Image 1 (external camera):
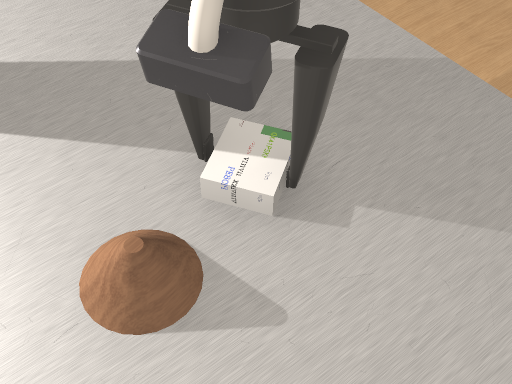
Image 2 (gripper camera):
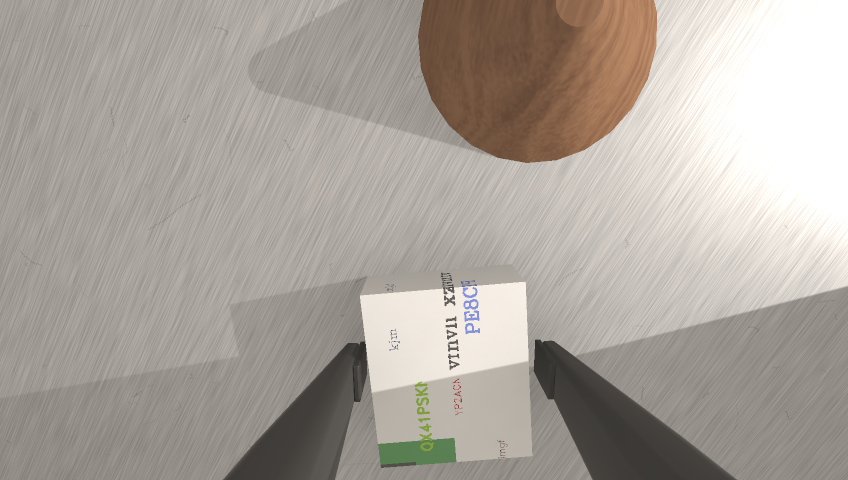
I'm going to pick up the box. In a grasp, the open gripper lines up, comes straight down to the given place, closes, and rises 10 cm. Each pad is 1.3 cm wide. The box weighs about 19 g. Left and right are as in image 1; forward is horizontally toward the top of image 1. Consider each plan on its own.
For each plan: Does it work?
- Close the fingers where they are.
Yes
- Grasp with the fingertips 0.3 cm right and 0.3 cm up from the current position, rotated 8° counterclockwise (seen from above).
Yes
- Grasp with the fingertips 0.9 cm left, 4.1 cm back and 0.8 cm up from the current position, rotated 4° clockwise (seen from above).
No
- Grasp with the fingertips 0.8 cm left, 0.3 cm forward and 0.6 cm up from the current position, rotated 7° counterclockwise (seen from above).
No
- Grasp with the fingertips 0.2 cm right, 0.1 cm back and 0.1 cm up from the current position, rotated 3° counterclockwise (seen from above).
Yes
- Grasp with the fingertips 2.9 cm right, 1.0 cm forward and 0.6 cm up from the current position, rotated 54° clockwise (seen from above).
No
